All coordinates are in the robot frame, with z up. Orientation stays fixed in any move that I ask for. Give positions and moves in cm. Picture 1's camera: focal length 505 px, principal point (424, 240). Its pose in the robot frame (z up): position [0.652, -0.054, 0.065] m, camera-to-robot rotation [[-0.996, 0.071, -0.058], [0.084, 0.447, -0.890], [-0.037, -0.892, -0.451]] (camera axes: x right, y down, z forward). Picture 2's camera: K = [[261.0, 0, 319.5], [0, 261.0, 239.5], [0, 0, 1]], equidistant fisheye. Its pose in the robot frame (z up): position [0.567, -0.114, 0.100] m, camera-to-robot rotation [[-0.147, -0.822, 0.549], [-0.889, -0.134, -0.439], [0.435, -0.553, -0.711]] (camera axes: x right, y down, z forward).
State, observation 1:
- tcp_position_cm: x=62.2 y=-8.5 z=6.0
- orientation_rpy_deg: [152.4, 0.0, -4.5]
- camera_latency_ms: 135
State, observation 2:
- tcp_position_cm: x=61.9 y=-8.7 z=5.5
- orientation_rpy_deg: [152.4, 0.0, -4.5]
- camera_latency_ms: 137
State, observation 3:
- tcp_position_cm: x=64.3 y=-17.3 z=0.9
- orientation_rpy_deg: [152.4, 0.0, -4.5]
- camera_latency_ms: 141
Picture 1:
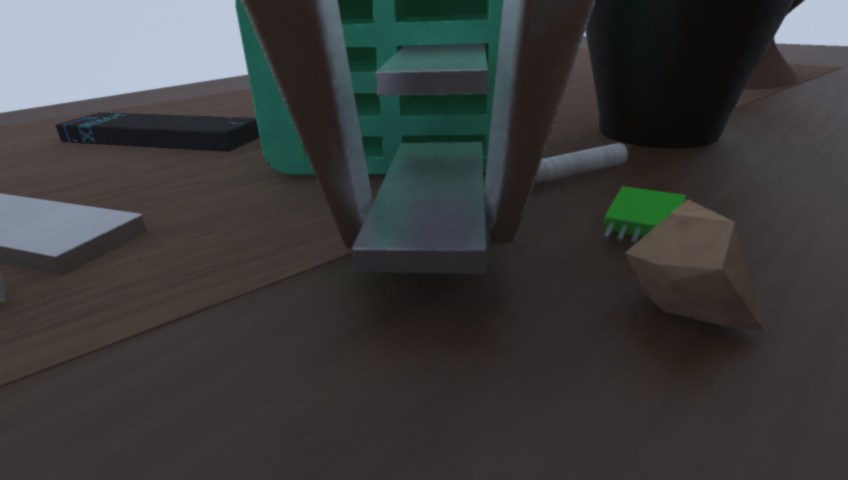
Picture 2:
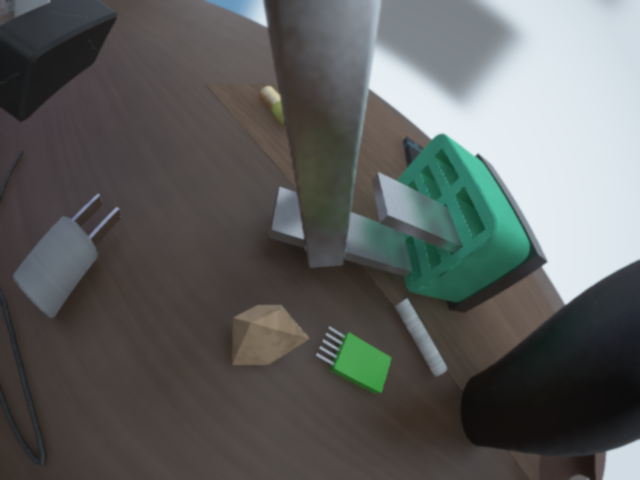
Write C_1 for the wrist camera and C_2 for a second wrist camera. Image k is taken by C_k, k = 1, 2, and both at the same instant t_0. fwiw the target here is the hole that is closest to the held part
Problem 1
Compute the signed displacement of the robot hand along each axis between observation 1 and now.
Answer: x=2.1 y=-8.8 z=-5.1

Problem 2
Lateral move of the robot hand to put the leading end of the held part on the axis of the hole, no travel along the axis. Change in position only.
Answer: x=-0.1 y=0.0 z=-0.1

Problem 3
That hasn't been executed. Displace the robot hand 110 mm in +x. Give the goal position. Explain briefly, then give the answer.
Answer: Now at x=64.3 y=-17.3 z=0.9
Move by x=11.0 y=0.0 z=0.0
x: 64.3 + 11.0 = 75.3
y: -17.3 + 0.0 = -17.3
z: 0.9 + 0.0 = 0.9
Final answer: x=75.3 y=-17.3 z=0.9
